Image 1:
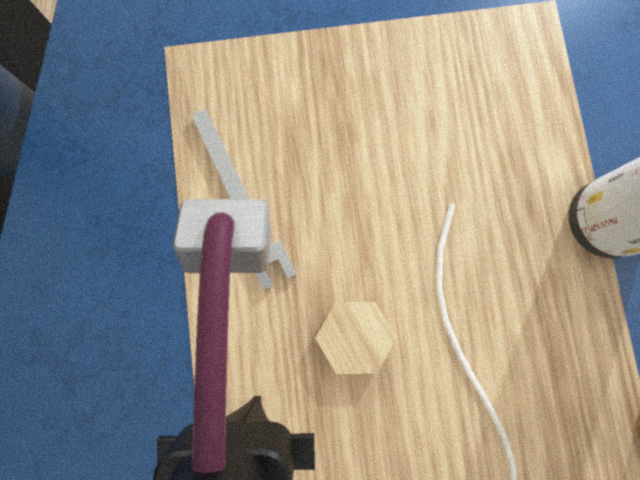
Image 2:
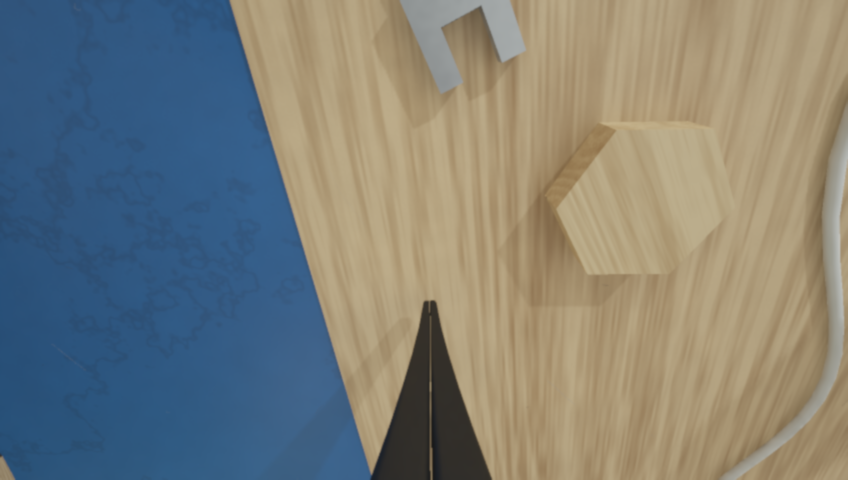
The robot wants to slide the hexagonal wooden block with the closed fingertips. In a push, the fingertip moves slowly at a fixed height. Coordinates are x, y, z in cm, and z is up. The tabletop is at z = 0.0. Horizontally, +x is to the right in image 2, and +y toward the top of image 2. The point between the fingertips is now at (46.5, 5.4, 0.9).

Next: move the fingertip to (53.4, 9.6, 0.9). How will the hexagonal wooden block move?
It slides along with almost no turn.

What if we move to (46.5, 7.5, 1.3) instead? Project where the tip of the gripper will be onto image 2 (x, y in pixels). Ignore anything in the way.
(430, 266)

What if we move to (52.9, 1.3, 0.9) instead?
(563, 376)

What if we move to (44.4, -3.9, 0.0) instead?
(391, 432)

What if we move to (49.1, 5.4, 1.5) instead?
(492, 313)

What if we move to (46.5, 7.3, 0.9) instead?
(430, 264)
